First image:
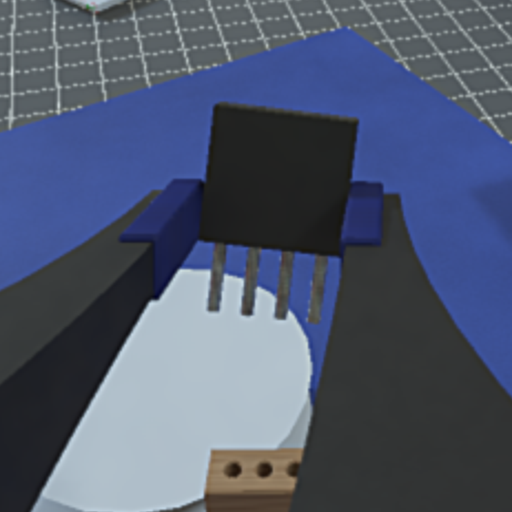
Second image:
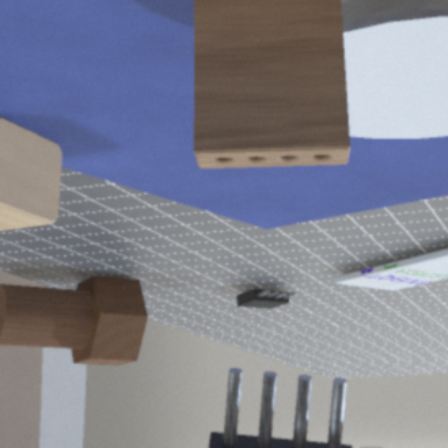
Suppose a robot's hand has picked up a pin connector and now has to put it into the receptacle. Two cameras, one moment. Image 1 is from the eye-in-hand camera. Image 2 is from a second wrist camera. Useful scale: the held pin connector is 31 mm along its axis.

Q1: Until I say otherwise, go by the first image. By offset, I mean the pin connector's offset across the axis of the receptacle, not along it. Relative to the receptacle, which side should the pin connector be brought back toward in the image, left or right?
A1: Right
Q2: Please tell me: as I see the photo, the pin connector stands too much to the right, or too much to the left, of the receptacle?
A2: Too much to the left
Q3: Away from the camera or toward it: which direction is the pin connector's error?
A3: Away from the camera.
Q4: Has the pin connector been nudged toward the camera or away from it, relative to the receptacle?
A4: Away from it
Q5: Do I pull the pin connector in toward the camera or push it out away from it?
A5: Pull it in toward the camera, 3 mm.
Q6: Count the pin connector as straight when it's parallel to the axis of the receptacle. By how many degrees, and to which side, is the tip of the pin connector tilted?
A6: 11° to the left
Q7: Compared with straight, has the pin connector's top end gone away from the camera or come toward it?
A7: Away
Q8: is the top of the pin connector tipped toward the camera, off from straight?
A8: no
